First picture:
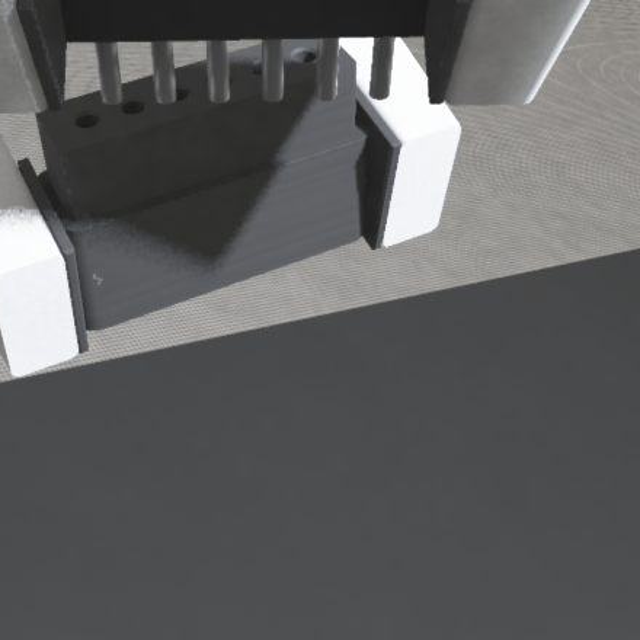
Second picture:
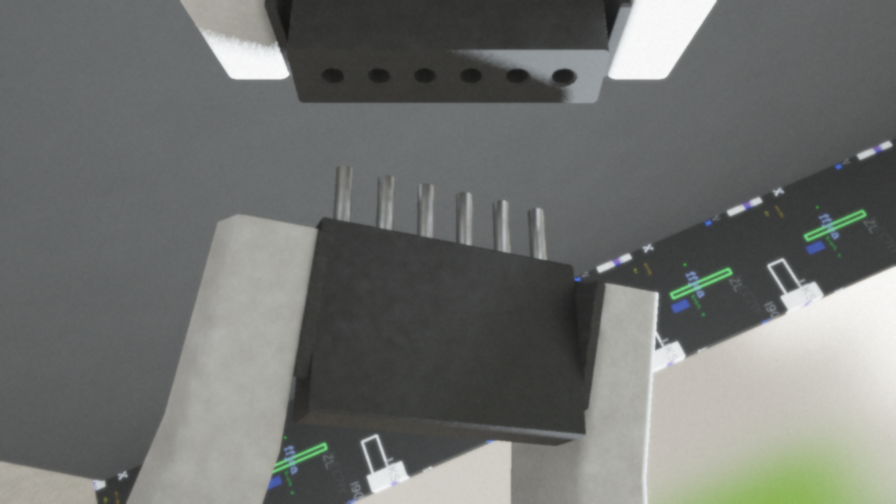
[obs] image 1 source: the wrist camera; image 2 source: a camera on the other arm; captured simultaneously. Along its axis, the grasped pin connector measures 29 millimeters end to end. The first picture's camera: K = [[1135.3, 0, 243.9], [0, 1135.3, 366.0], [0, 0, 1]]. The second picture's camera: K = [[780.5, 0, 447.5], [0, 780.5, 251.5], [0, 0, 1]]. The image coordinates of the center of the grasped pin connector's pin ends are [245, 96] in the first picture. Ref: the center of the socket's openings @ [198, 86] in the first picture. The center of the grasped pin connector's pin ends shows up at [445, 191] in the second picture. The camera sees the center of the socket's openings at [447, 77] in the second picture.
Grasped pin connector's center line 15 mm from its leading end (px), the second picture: [445, 307]
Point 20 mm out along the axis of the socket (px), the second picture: [447, 237]
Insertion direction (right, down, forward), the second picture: [0.00, -0.89, 0.46]
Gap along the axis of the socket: 6.5 mm
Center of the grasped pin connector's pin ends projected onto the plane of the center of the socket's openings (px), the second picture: [445, 147]
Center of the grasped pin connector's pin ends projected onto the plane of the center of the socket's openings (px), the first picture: [248, 152]
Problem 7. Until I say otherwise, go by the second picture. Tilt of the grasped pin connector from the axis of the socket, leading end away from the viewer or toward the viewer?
Toward
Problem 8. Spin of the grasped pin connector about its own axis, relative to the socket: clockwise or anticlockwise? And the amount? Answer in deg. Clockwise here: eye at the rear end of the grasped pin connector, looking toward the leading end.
25 deg clockwise
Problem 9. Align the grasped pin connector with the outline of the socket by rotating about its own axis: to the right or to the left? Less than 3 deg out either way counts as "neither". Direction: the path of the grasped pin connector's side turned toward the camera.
Left
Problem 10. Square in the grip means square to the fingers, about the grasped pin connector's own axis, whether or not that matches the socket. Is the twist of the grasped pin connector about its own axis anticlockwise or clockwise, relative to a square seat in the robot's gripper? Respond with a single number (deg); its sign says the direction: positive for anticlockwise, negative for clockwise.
0
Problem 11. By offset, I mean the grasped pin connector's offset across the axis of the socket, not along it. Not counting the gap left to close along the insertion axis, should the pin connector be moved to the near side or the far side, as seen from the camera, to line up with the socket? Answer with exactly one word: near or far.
near
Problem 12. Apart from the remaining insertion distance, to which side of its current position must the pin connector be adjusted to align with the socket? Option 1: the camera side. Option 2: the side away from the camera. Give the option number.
1
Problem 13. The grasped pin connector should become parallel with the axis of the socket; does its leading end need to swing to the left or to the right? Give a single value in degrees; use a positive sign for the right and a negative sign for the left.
0
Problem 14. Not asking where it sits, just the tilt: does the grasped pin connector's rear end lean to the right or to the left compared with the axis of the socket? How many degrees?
0 deg
